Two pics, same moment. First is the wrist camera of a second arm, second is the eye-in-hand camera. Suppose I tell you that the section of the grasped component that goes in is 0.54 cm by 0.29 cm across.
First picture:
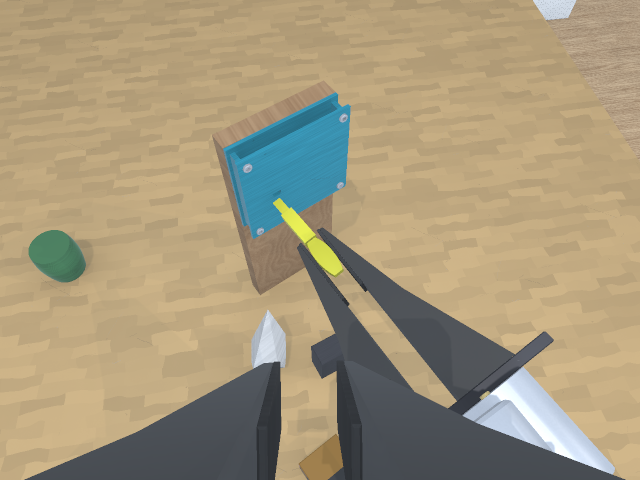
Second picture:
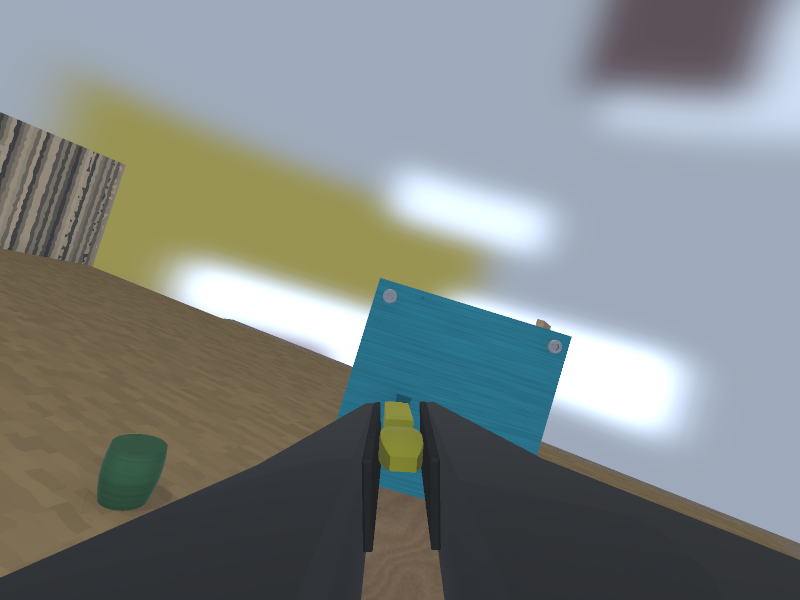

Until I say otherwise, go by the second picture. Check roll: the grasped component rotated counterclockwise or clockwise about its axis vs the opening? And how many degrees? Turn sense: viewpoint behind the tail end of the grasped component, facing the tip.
counterclockwise, 12.6°
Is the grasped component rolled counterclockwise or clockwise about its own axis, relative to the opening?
counterclockwise
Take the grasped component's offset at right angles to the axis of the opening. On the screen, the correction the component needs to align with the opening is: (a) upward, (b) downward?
(a) upward
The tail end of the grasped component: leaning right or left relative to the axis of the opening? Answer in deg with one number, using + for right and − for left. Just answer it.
1.2
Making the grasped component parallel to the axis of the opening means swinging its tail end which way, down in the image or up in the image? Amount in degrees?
down, 2.2°
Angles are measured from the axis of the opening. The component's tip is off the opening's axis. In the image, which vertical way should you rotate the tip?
Up
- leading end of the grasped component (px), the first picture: [276, 201]
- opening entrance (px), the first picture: [277, 193]
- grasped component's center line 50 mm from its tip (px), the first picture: [325, 257]
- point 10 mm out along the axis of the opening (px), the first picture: [286, 204]
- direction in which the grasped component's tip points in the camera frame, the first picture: [-0.59, -0.66, 0.46]
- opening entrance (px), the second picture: [403, 400]
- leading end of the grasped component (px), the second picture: [394, 405]
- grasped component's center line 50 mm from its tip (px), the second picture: [400, 446]
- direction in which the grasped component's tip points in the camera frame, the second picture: [-0.07, 0.05, 1.00]
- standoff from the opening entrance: 0.004 m
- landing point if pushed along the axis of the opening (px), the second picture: [394, 403]
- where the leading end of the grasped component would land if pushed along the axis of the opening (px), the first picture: [273, 197]
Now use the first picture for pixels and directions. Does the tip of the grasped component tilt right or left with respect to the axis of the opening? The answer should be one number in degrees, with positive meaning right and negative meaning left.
-1.3
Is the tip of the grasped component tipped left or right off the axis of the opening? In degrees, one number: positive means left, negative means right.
1.3
